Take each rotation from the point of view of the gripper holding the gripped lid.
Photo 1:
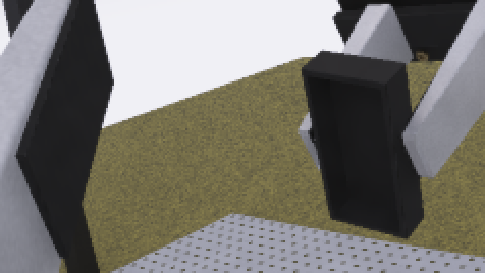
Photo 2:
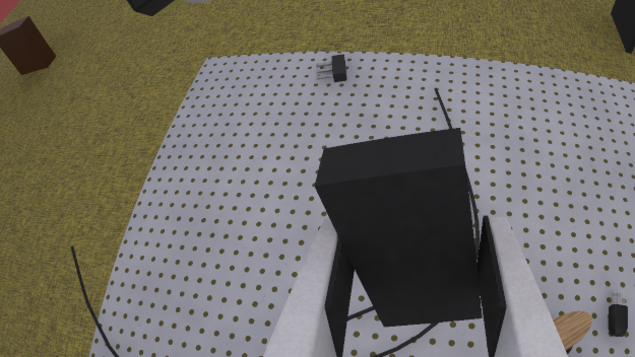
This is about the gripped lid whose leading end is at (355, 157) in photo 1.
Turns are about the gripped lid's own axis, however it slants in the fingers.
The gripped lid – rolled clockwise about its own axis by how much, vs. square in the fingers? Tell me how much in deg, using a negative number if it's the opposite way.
-10.2
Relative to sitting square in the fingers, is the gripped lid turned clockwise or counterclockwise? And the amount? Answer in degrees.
Counterclockwise, 10.2°
